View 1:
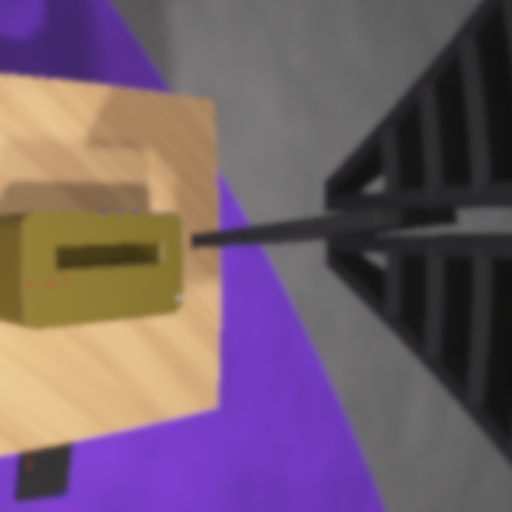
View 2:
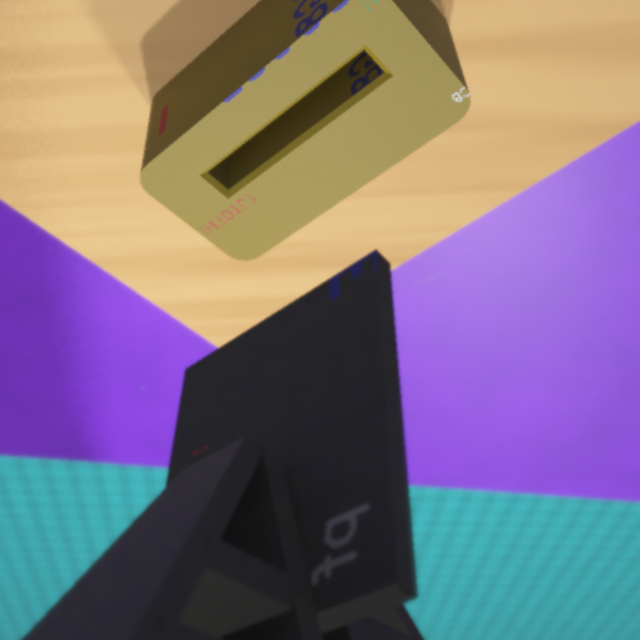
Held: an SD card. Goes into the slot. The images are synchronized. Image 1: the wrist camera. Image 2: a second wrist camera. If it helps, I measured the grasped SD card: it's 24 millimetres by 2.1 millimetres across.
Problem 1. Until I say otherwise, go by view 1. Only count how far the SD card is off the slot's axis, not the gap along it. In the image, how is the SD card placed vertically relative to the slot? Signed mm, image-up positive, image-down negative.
+3 mm

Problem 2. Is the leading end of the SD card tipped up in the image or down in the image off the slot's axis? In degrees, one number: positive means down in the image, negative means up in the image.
+5

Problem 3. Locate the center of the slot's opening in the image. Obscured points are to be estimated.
(113, 254)

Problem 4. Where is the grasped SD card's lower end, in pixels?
(243, 239)

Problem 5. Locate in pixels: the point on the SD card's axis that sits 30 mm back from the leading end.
(409, 218)

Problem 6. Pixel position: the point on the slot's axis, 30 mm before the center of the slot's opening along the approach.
(223, 257)

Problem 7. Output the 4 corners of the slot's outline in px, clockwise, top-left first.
(57, 246), (161, 242), (162, 261), (58, 267)

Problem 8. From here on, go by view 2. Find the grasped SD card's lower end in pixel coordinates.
(280, 318)

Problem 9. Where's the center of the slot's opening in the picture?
(291, 127)

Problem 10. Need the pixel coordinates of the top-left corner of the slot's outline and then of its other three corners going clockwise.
(206, 175), (364, 52), (385, 75), (228, 193)

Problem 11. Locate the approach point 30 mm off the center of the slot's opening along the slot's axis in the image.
(298, 302)

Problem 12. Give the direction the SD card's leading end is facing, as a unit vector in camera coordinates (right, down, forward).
[0.06, -0.69, 0.72]

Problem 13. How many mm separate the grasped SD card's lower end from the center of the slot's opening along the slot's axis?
34 mm

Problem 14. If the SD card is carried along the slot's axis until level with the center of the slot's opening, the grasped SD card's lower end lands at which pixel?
(276, 111)

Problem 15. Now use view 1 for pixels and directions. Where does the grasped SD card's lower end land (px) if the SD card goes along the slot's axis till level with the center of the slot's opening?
(113, 239)

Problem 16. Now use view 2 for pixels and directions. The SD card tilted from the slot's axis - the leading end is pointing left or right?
Right

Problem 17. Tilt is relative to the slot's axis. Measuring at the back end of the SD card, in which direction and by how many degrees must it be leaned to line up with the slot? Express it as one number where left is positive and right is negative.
-3°
